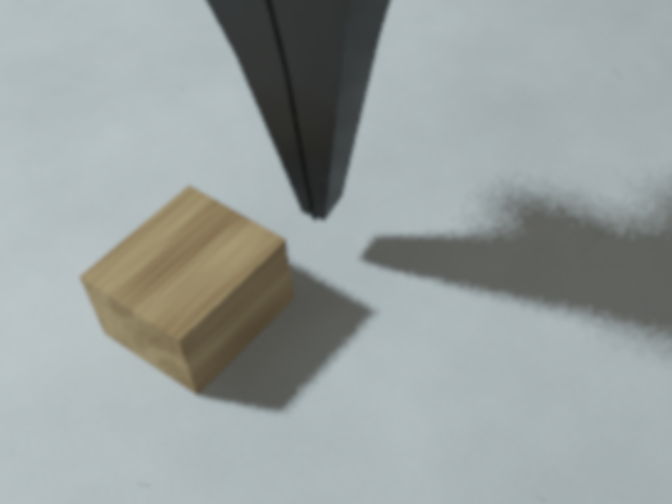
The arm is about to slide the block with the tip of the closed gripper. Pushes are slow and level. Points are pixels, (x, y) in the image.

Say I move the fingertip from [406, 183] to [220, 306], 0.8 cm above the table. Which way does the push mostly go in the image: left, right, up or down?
left

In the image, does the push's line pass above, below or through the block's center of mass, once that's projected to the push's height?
Below it

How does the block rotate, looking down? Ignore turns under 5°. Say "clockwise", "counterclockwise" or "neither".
clockwise
